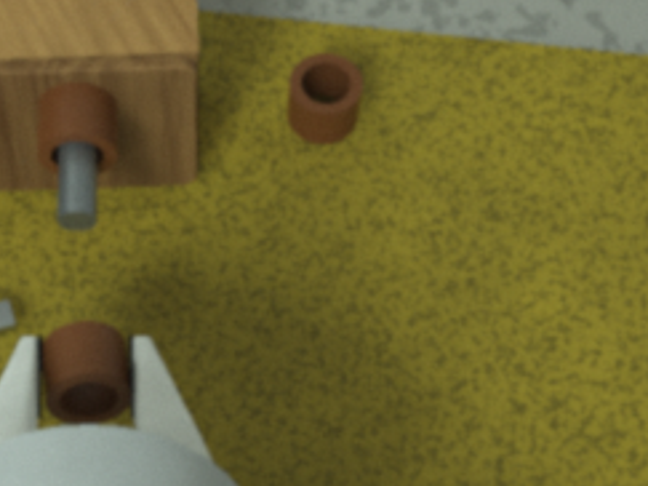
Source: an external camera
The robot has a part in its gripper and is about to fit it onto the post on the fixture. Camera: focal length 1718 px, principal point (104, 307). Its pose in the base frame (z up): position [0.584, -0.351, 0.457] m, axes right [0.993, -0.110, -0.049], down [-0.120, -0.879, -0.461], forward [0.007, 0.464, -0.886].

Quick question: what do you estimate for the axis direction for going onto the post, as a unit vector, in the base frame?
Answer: [0.10, 0.99, 0.00]
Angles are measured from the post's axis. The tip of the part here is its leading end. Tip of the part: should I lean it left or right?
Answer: Right.
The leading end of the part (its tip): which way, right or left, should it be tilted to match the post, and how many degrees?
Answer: Right, 4°
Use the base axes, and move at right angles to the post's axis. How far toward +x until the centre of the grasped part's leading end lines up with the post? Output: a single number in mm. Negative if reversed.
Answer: -2
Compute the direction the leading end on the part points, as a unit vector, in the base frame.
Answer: [0.01, 0.98, -0.20]
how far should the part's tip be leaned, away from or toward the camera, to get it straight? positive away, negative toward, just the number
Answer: -12°
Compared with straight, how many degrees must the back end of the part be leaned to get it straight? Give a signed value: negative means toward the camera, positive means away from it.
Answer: +12°
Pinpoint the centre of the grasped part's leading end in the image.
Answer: (83, 346)
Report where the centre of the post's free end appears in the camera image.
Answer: (77, 221)
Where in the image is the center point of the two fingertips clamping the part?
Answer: (85, 347)
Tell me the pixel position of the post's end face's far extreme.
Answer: (77, 231)
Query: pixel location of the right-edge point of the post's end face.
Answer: (96, 221)
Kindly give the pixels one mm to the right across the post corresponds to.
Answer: 3.6
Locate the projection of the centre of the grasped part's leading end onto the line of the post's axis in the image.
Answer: (77, 349)
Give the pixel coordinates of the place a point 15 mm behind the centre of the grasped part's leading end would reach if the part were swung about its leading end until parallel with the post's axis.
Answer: (83, 398)
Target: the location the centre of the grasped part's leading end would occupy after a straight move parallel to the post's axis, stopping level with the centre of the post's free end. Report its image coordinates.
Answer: (83, 218)
